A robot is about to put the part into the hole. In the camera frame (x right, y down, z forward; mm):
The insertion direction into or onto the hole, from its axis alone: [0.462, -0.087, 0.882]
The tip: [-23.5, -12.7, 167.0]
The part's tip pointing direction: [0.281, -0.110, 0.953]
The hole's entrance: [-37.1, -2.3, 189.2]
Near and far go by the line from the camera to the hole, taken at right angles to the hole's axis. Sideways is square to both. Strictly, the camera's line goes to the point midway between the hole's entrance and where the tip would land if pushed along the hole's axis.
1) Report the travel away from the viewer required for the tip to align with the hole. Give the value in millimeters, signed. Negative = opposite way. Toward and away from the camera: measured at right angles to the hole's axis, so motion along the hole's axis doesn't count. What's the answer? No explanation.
22.9

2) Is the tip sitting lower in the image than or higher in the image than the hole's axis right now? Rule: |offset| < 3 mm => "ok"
Higher

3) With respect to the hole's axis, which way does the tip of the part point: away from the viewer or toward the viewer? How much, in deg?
11° away

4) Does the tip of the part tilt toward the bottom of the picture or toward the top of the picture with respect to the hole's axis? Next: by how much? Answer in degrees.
2° up
